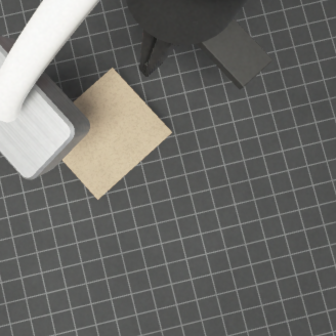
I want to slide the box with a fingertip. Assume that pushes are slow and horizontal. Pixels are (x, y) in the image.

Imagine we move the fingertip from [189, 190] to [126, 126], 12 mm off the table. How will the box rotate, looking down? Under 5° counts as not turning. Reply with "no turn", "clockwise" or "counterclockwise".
counterclockwise
